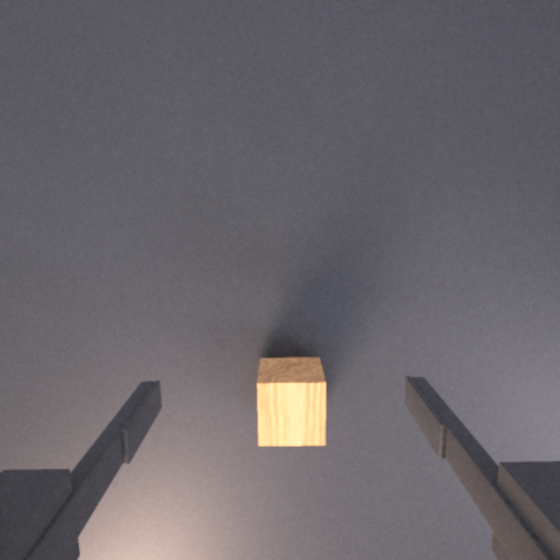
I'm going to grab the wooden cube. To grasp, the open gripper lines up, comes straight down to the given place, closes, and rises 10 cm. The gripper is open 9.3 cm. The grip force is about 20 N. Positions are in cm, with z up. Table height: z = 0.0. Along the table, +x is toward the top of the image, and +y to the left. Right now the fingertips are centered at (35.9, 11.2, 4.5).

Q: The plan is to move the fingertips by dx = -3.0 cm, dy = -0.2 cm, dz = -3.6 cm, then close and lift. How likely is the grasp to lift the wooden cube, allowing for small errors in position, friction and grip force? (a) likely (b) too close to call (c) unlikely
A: a

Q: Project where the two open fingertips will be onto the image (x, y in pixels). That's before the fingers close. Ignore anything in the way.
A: (190, 418) and (383, 415)

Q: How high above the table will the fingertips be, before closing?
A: 0.9 cm

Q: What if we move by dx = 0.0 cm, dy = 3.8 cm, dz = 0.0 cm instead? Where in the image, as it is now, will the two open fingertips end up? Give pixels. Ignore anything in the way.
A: (61, 393) and (304, 389)

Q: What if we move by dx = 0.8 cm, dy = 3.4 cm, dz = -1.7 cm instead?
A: (90, 358) and (312, 354)

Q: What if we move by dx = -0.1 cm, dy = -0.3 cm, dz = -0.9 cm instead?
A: (175, 386) and (406, 383)
